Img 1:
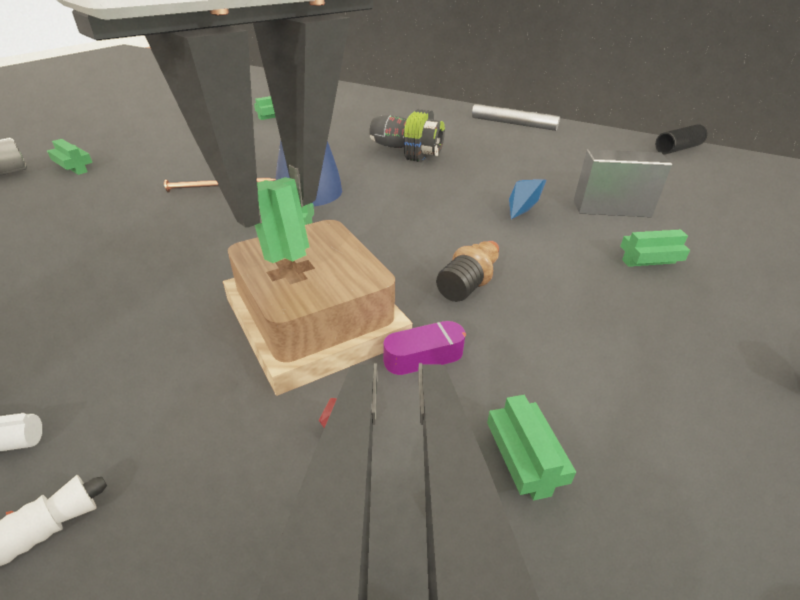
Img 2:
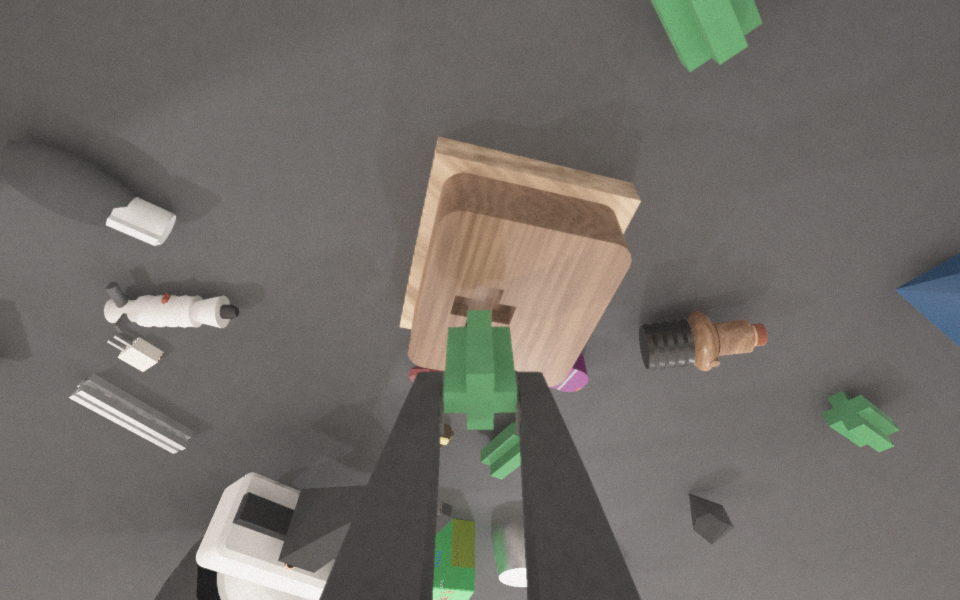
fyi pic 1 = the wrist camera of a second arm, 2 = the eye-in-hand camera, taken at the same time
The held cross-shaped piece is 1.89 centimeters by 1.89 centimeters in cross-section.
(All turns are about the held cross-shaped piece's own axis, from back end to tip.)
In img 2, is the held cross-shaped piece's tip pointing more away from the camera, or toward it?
Away
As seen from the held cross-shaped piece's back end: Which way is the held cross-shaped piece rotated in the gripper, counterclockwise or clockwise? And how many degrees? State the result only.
0°
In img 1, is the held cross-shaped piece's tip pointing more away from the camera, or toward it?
Away
